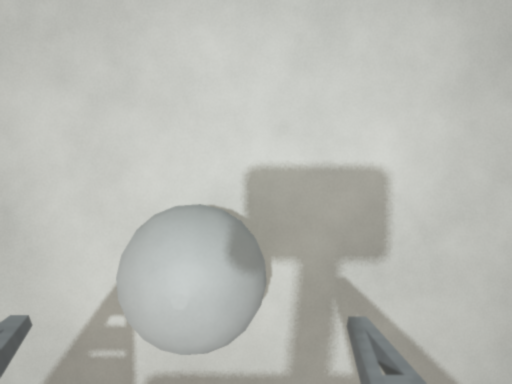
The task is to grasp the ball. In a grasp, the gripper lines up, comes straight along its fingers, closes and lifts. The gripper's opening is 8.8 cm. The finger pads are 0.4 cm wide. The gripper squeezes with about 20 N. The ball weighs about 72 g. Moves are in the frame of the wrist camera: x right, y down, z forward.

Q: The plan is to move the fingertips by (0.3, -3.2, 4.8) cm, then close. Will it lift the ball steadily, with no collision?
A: No

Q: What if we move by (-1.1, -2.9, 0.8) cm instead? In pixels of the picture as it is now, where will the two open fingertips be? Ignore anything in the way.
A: (10, 213) and (302, 215)

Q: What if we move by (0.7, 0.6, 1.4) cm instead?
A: (79, 324) and (358, 326)
